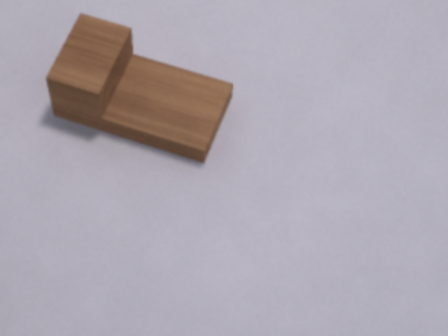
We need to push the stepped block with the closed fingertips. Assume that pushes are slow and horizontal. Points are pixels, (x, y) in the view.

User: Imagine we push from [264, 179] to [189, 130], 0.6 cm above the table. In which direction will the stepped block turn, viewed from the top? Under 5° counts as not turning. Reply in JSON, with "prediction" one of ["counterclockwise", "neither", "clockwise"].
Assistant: {"prediction": "neither"}
